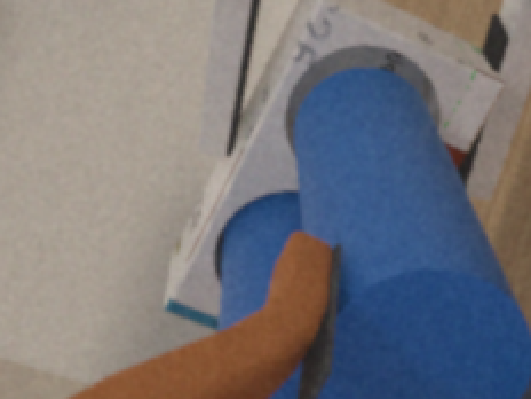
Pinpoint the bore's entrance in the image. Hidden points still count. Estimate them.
[363, 120]
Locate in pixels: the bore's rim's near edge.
[344, 47]
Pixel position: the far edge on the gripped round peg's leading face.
[378, 194]
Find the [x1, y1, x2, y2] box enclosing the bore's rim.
[284, 45, 440, 191]
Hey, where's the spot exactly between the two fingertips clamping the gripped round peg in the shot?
[423, 311]
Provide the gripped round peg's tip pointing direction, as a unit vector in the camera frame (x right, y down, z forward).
[-0.07, -0.36, 0.93]
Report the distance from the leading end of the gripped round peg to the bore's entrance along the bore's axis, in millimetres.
3
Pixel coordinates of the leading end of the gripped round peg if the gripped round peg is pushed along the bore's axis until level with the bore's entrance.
[361, 129]
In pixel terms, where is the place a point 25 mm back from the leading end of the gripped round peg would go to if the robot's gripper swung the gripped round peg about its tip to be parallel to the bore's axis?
[374, 177]
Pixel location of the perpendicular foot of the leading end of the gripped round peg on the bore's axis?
[364, 124]
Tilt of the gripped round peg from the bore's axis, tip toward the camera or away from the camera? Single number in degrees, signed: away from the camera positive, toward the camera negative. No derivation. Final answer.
0
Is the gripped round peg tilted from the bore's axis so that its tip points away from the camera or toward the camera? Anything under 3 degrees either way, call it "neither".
neither
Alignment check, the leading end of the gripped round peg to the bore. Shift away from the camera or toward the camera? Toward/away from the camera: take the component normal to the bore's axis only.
toward
